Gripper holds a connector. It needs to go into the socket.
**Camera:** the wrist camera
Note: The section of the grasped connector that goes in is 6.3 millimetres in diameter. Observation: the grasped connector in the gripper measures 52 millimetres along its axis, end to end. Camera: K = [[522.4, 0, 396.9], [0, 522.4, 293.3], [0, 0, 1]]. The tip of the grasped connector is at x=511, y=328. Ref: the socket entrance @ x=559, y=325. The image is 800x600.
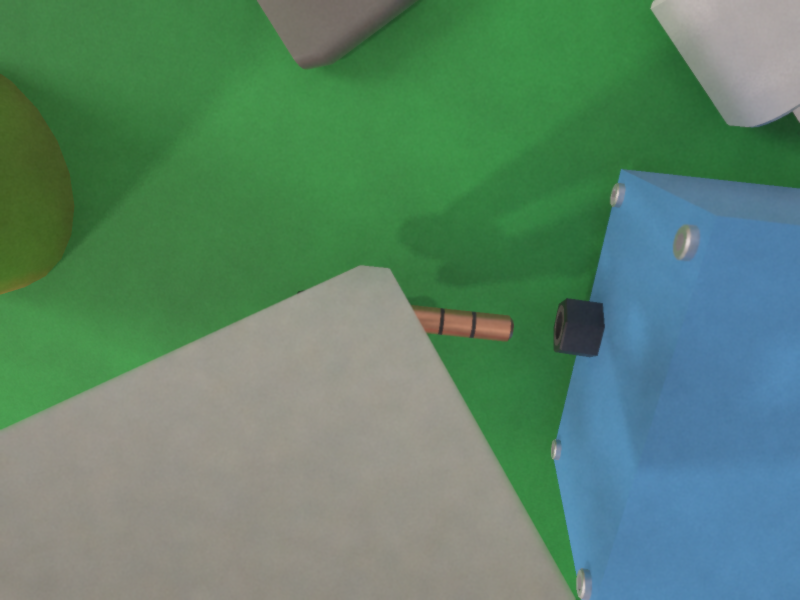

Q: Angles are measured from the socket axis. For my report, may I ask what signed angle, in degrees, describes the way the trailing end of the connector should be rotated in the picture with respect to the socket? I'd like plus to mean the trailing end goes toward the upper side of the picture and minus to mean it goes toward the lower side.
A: +2°
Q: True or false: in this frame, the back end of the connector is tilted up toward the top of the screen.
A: False
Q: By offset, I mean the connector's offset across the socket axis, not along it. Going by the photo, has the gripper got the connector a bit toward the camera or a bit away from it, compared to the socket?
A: A bit toward the camera, 5.2 mm.
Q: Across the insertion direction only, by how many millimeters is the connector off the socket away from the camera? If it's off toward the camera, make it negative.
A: -5.2 mm
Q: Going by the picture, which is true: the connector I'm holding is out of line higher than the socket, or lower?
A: lower
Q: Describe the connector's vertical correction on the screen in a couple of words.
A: Move it up
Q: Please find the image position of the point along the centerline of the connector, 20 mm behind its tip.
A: x=428, y=320
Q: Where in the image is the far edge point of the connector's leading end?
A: x=509, y=328
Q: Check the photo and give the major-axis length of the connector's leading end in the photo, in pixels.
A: 19 px
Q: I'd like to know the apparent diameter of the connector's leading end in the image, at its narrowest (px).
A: 4 px
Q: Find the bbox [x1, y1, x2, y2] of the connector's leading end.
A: [509, 319, 513, 338]
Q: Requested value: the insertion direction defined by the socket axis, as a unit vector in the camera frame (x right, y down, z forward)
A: [0.98, 0.14, -0.11]
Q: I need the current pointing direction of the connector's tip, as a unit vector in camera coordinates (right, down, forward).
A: [0.99, 0.11, 0.00]
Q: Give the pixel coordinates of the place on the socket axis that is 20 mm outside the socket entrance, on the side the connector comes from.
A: x=477, y=313
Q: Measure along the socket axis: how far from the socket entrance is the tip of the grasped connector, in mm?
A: 11.9 mm
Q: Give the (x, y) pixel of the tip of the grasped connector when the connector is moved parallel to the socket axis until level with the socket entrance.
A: x=562, y=336
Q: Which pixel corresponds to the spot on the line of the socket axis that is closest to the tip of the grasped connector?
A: x=510, y=318
